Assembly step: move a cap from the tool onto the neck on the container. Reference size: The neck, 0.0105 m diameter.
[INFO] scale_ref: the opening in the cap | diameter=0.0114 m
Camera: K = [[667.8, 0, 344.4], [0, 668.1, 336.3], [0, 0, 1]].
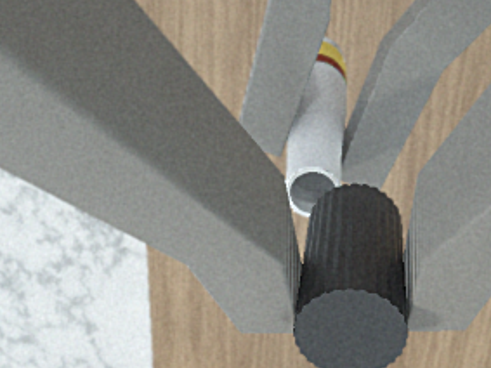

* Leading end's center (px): [355, 225]
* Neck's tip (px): [313, 193]
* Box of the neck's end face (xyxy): [284, 166, 341, 218]
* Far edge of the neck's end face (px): [314, 218]
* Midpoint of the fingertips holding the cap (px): [352, 295]
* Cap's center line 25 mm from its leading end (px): [351, 314]
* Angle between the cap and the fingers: 58°
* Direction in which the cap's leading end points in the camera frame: [0.03, -0.65, 0.76]
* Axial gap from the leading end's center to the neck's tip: 9.2 mm
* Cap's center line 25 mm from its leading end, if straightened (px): [360, 314]
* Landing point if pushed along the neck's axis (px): [353, 199]
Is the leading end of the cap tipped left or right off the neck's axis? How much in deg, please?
Right, 3°
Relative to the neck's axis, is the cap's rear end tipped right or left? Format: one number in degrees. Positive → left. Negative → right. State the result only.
3
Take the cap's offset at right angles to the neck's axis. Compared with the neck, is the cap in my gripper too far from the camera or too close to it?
It's too far from the camera.
